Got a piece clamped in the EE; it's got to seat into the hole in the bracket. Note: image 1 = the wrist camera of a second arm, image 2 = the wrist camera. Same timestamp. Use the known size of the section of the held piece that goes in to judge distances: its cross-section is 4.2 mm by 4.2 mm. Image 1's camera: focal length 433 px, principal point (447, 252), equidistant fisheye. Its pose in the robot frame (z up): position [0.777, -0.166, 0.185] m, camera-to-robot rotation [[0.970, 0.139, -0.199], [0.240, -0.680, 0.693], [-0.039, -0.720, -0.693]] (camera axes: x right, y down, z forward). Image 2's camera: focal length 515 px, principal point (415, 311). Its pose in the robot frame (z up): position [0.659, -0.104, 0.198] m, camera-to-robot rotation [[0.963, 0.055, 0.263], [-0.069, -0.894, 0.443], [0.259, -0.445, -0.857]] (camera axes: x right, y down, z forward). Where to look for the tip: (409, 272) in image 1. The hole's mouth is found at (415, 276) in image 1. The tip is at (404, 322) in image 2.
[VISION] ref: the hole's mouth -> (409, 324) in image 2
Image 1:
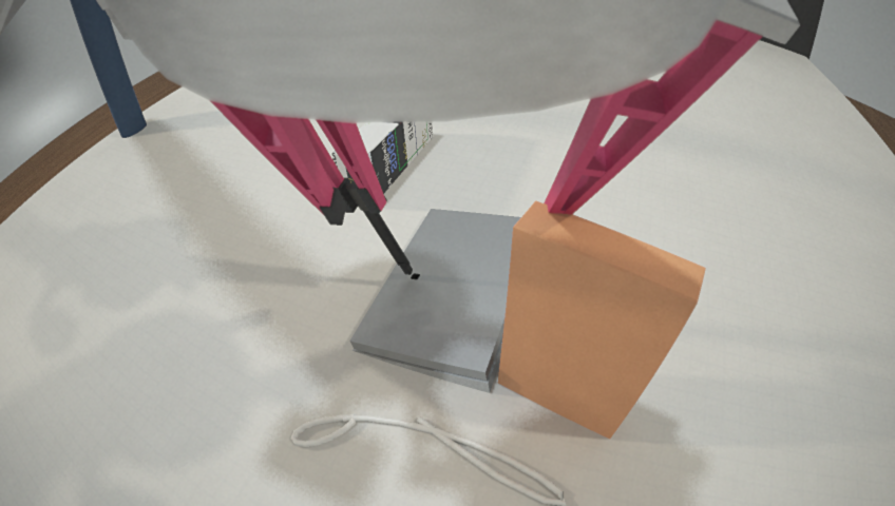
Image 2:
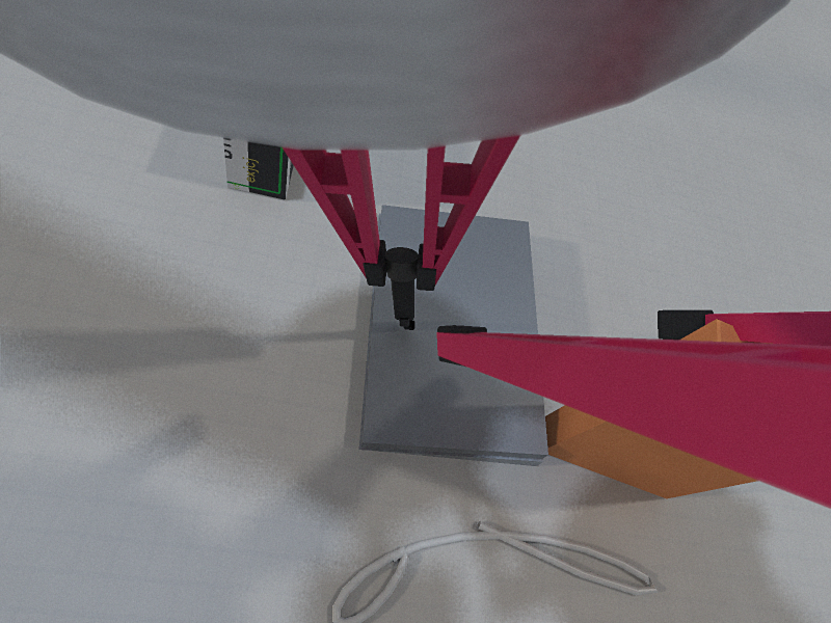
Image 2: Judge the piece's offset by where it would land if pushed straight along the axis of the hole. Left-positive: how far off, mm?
2.1 mm

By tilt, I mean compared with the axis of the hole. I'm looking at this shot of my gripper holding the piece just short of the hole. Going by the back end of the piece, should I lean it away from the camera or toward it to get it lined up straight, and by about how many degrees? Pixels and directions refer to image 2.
Away from the camera, 11°

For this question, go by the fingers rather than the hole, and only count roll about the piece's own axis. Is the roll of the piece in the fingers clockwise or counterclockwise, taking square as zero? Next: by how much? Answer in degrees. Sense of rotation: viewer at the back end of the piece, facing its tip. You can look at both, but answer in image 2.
Can't tell exactly from this view: somewhere between 2 degrees clockwise and 26 degrees counterclockwise. A closer look or another angle would help.

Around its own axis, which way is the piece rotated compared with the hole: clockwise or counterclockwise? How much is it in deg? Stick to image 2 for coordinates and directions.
Unclear from this view: probably between 12 degrees clockwise and 16 degrees counterclockwise. I'd look again from closer, or from another side.

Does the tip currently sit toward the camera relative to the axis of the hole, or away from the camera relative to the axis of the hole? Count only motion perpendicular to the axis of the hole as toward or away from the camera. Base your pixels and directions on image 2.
Toward

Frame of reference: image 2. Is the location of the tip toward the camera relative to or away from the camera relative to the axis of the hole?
Toward
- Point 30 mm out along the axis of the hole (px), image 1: (403, 235)
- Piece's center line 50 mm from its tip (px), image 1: (369, 209)
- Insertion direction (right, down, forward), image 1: [0.16, 0.74, 0.65]
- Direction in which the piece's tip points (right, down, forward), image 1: [0.32, 0.63, 0.70]
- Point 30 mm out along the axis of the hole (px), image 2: (419, 289)
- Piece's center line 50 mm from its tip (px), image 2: (402, 275)
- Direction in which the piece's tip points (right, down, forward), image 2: [-0.01, 0.32, 0.95]
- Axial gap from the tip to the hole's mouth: 3.7 mm
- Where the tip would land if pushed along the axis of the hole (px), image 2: (403, 326)
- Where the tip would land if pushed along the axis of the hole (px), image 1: (410, 277)

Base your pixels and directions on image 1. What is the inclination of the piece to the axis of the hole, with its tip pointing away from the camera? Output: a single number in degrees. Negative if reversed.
4
